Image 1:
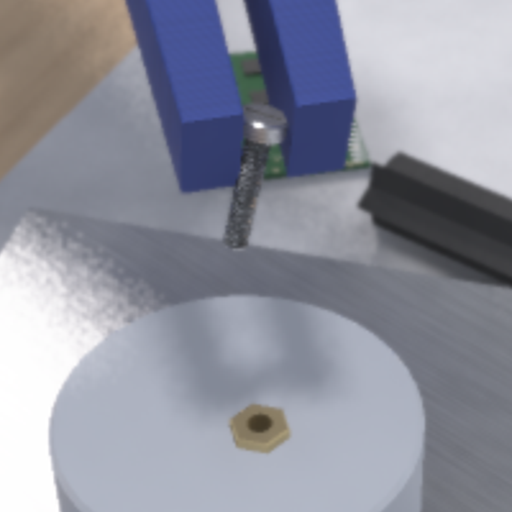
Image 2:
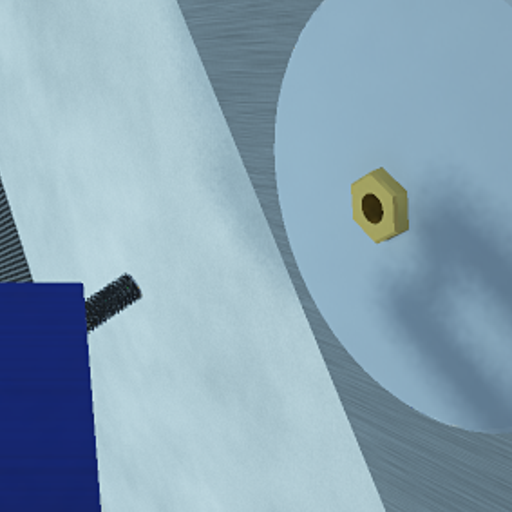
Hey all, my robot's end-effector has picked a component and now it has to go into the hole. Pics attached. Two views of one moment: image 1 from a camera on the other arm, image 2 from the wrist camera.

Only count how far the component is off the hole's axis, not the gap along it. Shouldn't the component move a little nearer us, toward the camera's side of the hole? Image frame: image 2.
No
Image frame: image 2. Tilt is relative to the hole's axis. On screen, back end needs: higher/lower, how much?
Higher, 15°
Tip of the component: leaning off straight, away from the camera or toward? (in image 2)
Toward
